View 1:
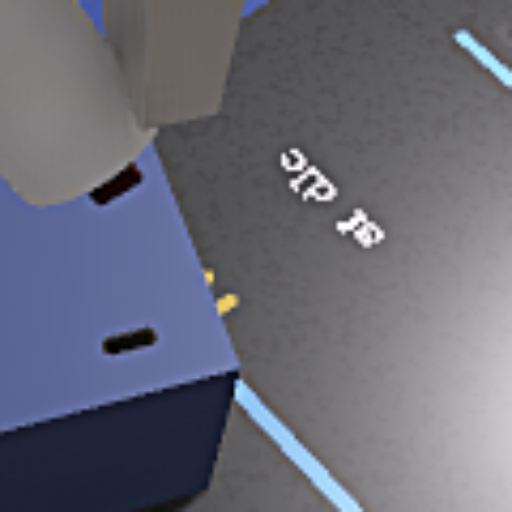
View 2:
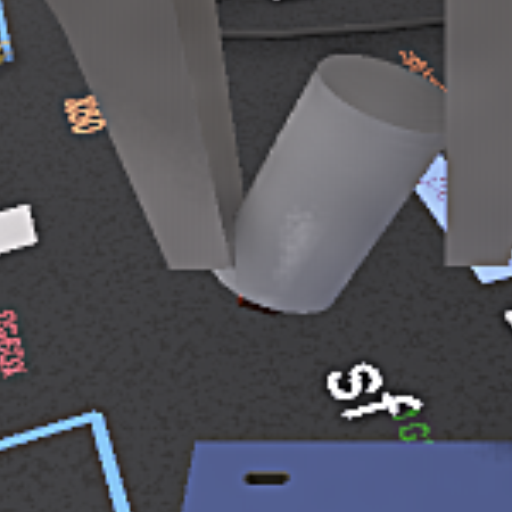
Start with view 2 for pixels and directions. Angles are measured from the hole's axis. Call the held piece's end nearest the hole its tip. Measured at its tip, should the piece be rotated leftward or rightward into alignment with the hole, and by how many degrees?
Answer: Rightward, 23°
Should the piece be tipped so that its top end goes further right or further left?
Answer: left
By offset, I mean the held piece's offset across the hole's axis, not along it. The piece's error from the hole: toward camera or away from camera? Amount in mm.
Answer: Toward camera, 1.2 mm.
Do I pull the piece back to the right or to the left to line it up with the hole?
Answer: left
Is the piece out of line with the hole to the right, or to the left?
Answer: right
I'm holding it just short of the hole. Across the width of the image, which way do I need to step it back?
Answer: To the left.
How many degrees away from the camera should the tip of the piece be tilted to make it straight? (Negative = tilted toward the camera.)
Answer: -20°
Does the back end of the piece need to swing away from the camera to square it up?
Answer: Yes
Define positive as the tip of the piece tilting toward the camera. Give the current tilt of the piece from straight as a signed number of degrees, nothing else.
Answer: -20
